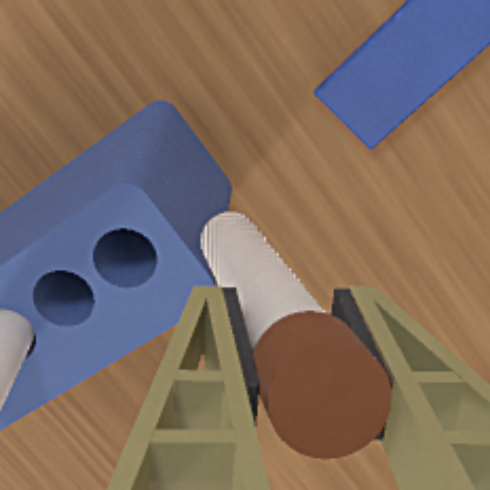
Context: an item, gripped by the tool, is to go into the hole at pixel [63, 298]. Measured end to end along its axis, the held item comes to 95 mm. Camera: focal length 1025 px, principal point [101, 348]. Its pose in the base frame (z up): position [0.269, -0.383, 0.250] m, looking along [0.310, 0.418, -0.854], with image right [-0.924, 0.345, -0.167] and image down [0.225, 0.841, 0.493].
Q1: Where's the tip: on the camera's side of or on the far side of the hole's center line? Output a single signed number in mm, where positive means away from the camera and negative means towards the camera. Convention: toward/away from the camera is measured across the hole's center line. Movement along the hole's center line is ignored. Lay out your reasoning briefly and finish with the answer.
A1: Tip at [229, 239], hole at [63, 298]
Gap along the axis ≈ 1.6 mm
Pushed straight in, it lands at [229, 236]
Its miss has a component of 108.3 px towards the camera
Scale that way ≈ 4.33 px/mm
Offset = 108.3 / 4.33 = 25.0 mm
Final answer: -25.0
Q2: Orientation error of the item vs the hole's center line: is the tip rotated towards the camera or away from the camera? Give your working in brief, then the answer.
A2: Tip at [229, 239]
50 mm back along its center line: [267, 301]
If it were straight, that would be at [210, 366]
The difference has a component of 73.2 px towards the camera
At about 5.68 px/mm, that's 73.2 / 5.68 = 12.9 mm
Its back end leans asin(12.9 / 50) = 15° that way, so its tip points away from the camera
Final answer: away
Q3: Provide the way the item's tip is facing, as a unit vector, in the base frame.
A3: [0.23, 0.15, -0.96]
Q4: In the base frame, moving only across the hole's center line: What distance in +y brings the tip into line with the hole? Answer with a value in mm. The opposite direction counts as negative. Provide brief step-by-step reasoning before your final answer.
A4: Move right ≈ -29.1 mm, along [-0.82, 0.57, 0.00]
Move away from the camera ≈ 25.0 mm, along [0.57, 0.82, 0.00]
y: -29.1 × 0.57 + 25.0 × 0.82 = 3.9 mm
Final answer: 3.9
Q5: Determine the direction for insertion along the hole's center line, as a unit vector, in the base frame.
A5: [0.00, 0.00, -1.00]
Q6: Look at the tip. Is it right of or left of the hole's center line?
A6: right
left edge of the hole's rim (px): [33, 289]
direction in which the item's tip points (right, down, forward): [0.00, -0.29, 0.96]
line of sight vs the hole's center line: 30 degrees
